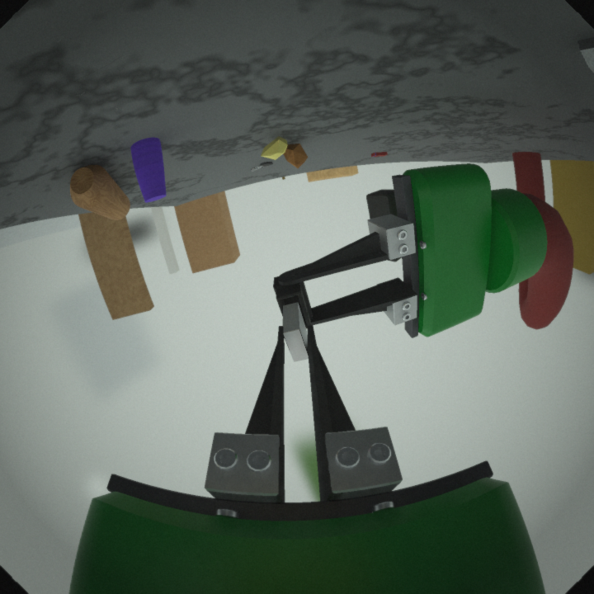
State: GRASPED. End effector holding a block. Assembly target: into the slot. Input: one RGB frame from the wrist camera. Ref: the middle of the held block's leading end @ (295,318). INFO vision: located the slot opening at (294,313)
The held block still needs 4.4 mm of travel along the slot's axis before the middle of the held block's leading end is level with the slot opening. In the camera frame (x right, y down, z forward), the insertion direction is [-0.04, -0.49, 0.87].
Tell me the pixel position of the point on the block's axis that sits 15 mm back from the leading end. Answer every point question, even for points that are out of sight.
(296,336)
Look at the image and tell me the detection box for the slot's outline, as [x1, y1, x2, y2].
[280, 296, 306, 329]
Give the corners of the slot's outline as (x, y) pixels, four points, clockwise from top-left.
(280,300), (297,296), (306,326), (291,329)
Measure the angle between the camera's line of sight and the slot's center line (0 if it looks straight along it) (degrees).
33
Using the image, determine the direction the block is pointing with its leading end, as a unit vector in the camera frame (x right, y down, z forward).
[-0.03, -0.50, 0.87]
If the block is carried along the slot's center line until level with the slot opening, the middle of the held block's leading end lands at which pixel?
(295,313)
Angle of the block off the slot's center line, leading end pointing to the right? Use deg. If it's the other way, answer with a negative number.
0
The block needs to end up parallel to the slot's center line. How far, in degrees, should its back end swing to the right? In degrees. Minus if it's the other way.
0
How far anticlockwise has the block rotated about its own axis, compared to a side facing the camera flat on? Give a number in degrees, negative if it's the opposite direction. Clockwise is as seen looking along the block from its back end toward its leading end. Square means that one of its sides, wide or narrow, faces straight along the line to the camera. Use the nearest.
13
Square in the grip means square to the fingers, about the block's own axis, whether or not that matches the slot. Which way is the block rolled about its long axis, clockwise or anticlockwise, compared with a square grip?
anticlockwise
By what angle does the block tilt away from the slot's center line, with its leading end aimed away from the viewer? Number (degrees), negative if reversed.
0
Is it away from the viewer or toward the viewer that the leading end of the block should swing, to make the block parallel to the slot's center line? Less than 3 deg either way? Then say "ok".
ok
